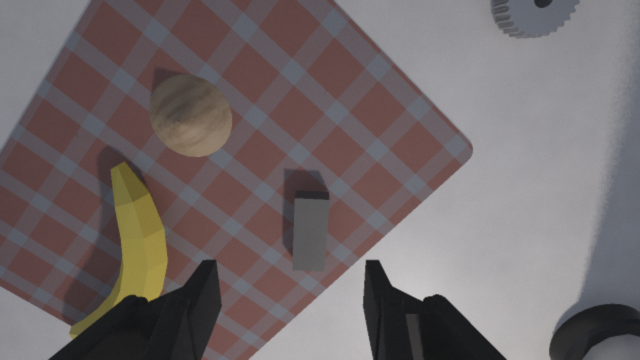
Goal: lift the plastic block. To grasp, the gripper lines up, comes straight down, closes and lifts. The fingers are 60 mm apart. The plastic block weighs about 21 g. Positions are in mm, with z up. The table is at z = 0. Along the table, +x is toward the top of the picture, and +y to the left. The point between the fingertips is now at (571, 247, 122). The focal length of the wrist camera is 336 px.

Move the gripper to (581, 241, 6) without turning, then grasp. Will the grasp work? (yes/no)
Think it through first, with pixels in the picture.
Open fingertips: (270, 169) and (352, 169)
Their height above the table: 6 mm
Way in: clear.
Between the pads: nothing. They close 7 mm to the side of it.
Answer: no

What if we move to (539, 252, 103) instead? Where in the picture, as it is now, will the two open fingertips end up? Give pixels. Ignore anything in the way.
(227, 310) and (347, 310)

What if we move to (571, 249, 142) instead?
(199, 320) and (366, 319)

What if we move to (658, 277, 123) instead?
(96, 60) and (283, 61)

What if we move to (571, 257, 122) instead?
(194, 284) and (339, 283)
